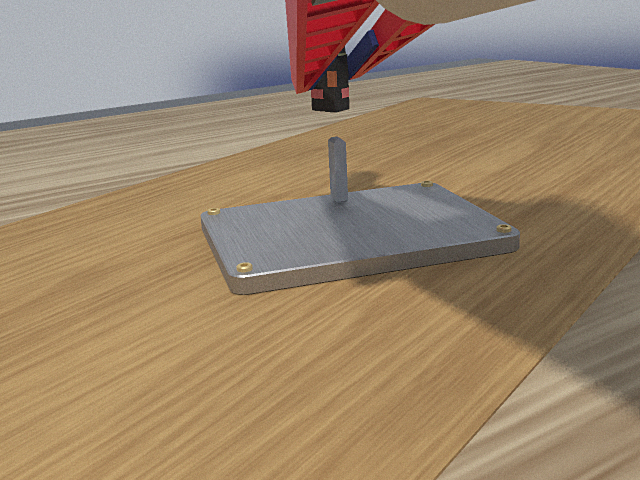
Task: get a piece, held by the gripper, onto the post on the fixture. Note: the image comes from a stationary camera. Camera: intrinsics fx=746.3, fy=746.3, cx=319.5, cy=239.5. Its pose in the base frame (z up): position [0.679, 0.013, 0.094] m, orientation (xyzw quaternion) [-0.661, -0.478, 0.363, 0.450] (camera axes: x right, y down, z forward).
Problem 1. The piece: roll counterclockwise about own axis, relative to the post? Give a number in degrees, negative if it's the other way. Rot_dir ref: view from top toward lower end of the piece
32.9
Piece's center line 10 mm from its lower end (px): (329, 84)
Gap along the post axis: 11.3 mm
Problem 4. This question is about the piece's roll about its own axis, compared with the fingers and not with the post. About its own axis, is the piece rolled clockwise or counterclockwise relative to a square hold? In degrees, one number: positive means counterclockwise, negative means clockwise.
26.5
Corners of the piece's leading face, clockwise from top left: (311, 110), (326, 106), (350, 109), (335, 112)
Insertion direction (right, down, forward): [0.05, 0.94, 0.33]
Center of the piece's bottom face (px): (330, 109)
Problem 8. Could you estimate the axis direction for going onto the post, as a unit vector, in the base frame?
[0.00, 0.00, -1.00]
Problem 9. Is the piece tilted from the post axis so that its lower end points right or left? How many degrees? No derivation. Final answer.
0.0°
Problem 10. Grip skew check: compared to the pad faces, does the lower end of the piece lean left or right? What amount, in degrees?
8.1° left
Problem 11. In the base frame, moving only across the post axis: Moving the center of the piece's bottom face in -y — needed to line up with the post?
No
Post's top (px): (336, 138)
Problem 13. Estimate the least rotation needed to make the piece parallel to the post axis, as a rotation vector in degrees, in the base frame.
[0, 0, 0]
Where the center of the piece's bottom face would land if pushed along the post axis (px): (332, 138)
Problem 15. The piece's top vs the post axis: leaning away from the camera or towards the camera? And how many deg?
0.0°
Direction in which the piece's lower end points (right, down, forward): [0.05, 0.94, 0.33]
